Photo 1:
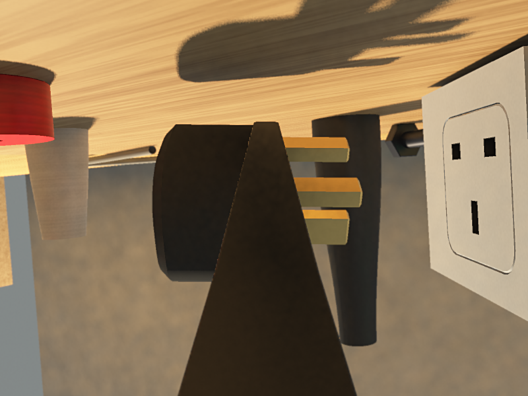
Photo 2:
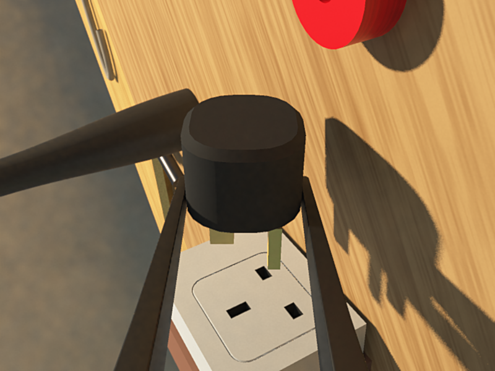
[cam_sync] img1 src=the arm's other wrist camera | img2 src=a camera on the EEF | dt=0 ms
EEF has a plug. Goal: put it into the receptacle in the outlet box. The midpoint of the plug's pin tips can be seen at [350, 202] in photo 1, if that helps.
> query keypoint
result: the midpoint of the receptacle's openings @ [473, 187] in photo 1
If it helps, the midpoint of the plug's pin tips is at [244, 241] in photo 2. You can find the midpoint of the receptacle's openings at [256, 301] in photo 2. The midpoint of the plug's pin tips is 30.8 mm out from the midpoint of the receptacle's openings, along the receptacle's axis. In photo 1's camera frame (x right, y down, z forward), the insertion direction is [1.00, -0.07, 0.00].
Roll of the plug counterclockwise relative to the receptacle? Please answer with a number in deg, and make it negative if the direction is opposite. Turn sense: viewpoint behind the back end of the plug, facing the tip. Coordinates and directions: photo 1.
-29
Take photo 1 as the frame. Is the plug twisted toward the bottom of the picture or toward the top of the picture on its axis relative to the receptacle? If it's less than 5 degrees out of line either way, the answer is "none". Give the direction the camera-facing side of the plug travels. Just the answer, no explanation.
Down
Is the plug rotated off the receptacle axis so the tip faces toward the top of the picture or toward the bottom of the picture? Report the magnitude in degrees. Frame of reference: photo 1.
Down, 4 degrees
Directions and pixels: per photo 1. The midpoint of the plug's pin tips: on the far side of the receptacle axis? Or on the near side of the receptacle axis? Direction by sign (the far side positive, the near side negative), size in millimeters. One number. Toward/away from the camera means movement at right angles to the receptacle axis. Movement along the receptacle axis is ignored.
1.5
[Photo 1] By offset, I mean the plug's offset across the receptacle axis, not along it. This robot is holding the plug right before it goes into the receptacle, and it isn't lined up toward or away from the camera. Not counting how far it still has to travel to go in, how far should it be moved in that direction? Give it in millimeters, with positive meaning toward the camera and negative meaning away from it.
+1.5 mm
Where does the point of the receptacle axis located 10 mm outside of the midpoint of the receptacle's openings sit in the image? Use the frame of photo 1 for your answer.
[433, 190]
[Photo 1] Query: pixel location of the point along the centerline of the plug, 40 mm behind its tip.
[191, 201]
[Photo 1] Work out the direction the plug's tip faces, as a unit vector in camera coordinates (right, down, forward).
[1.00, 0.01, 0.00]
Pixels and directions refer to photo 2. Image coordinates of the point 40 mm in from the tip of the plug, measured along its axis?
[243, 138]
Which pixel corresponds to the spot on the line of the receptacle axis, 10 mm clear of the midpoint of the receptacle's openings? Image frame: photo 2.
[254, 283]
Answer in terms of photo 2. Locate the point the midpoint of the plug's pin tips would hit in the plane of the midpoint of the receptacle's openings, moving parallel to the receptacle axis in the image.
[250, 300]
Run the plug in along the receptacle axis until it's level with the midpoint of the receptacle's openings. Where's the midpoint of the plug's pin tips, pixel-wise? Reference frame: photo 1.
[471, 194]
